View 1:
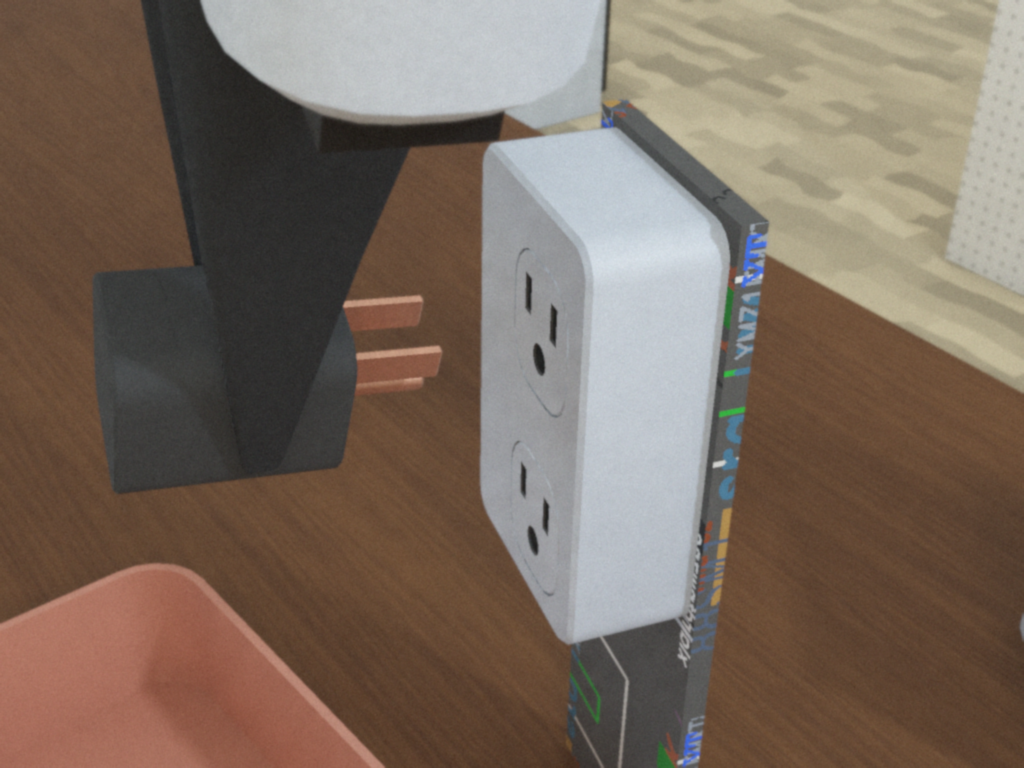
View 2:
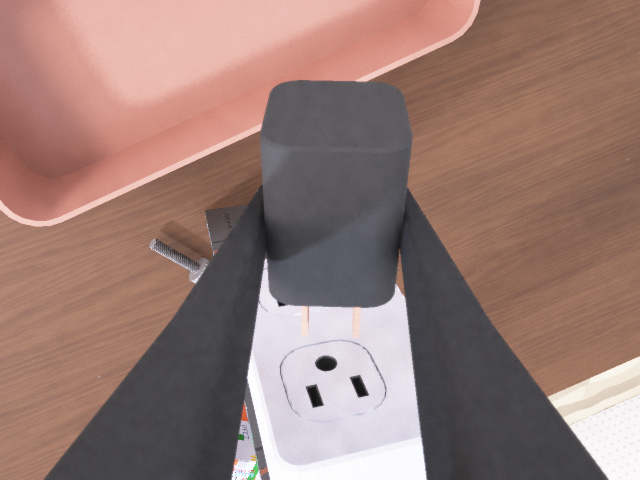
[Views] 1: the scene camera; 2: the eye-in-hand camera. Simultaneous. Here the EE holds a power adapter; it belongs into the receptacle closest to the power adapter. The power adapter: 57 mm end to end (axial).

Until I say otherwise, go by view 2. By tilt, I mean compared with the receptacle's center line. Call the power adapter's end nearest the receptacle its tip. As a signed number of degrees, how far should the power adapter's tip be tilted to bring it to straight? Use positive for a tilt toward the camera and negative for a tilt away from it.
+5°

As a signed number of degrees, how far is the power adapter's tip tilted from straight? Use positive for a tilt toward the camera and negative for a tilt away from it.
-5°

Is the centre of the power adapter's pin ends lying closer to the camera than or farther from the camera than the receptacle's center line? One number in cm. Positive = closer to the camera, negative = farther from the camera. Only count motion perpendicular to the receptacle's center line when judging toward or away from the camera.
-0.02

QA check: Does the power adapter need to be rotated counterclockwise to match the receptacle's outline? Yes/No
Yes
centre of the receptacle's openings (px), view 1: (539, 333)
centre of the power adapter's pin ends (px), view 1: (425, 354)
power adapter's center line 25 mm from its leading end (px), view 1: (290, 367)
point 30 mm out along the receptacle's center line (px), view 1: (386, 359)
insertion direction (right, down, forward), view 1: [0.94, -0.17, 0.30]
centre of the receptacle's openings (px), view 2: (331, 377)
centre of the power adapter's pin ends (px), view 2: (330, 314)
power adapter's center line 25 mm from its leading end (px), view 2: (332, 237)
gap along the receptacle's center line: 2.26 cm
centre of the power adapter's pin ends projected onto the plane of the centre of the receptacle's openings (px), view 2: (331, 377)
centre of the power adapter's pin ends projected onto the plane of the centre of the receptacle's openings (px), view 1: (540, 334)
